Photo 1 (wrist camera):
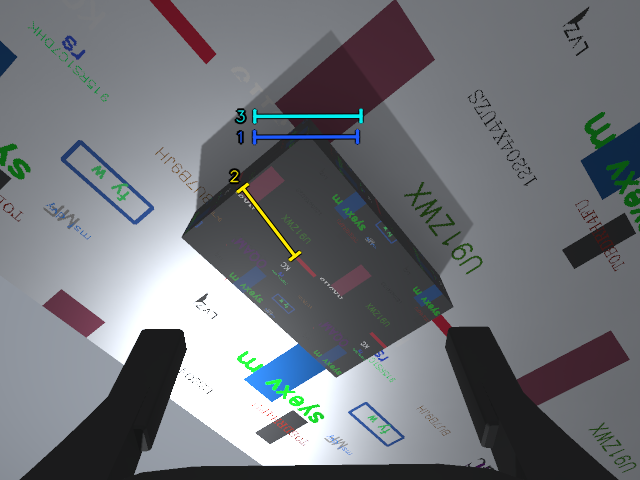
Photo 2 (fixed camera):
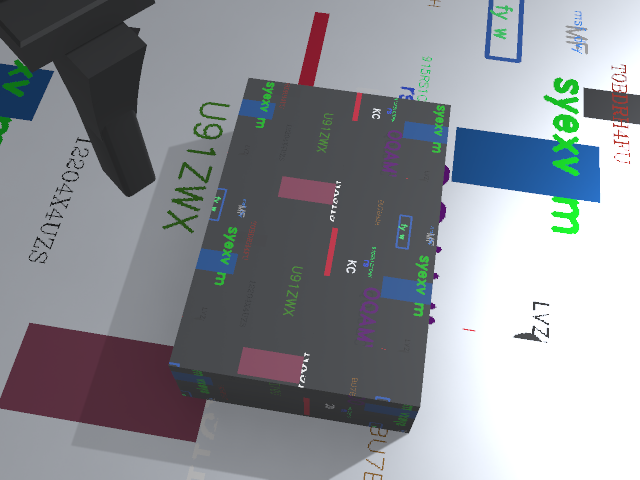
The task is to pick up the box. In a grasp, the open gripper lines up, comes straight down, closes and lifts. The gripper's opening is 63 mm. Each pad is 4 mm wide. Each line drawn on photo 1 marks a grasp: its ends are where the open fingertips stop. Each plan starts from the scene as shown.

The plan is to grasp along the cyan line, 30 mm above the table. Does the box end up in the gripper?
No.

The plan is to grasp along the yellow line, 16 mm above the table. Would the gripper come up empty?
Yes
